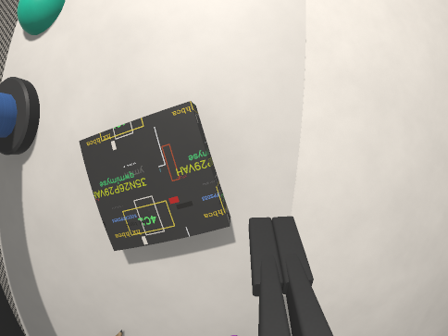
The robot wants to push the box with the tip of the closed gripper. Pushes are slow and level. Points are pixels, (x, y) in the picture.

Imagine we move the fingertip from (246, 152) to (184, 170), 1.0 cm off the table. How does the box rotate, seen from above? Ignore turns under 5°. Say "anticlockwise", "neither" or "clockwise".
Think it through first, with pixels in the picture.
In the picture, it goes mostly left.
The center of mass is at (151, 180).
The push's line passes through the center of mass.
Pushing left, through the center of mass, slides it with almost no turn.
Answer: neither
